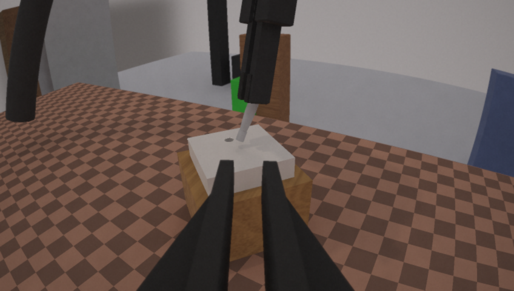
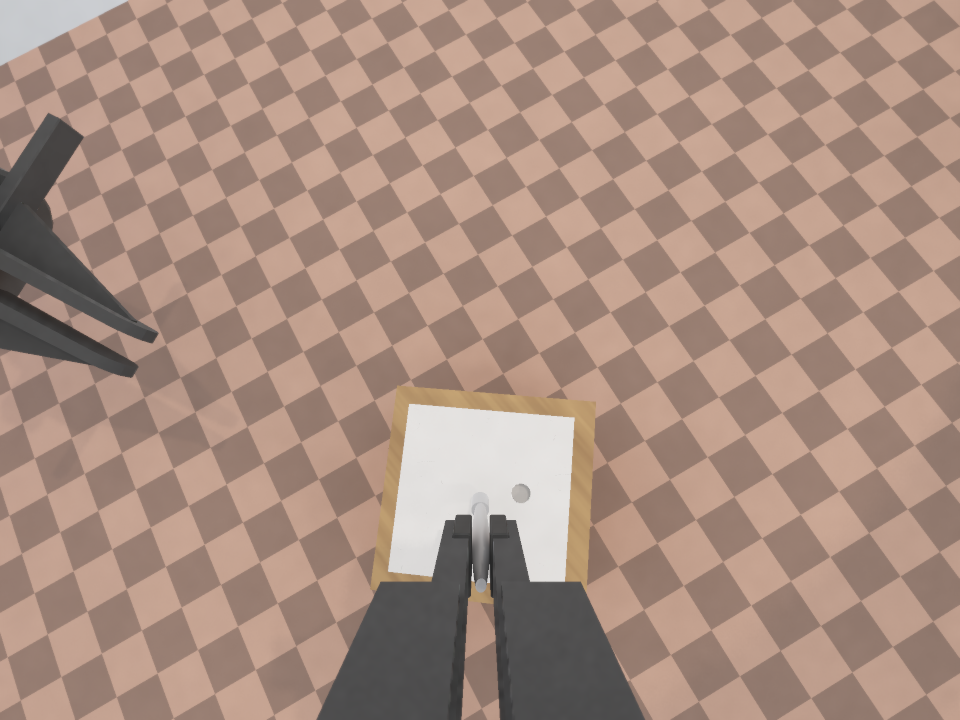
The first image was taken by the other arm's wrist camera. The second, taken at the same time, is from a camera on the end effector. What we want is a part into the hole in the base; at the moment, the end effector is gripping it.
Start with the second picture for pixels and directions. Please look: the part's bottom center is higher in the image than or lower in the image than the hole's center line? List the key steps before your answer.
Bottom at (480, 499), hole at (520, 493)
Gap along the axis ≈ 5.7 mm
Pushed straight in, it lands at (481, 499)
Its miss has a component of 6.0 px toward the bottom of the picture
Scale that way ≈ 2.48 px/mm
Offset = 6.0 / 2.48 = 2.4 mm
Final answer: lower
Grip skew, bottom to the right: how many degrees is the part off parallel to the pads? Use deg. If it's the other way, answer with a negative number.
0
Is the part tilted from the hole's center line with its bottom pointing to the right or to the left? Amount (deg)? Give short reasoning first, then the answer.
Bottom at (480, 499)
50 mm back along its center line: (480, 574)
If it were straight, that would be at (468, 500)
The difference has a component of 11.0 px to the right
At about 3.15 px/mm, that's 11.0 / 3.15 = 3.5 mm
Its tail end leans asin(3.5 / 50) = 4° that way, so its bottom points to the left
Final answer: 4° left
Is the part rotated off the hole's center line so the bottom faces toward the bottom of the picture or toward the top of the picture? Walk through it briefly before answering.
Bottom at (480, 499)
50 mm back along its center line: (480, 574)
If it were straight, that would be at (468, 500)
The difference has a component of 76.1 px toward the bottom of the picture
At about 3.3 px/mm, that's 76.1 / 3.3 = 23.1 mm
Its tail end leans asin(23.1 / 50) = 28° that way, so its bottom points toward the top of the picture
Final answer: up
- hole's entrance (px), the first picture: (229, 139)
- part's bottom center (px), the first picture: (239, 140)
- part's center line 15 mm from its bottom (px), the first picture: (245, 123)
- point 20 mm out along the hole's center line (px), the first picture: (227, 118)
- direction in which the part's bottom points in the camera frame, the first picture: [-0.35, 0.92, 0.16]
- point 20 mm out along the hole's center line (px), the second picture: (520, 492)
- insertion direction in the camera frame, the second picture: [0.07, 0.23, 0.97]
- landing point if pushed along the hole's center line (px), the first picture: (239, 146)
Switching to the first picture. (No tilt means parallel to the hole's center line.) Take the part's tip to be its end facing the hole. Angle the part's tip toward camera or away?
away
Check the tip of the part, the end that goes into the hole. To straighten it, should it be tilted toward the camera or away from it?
Away from it
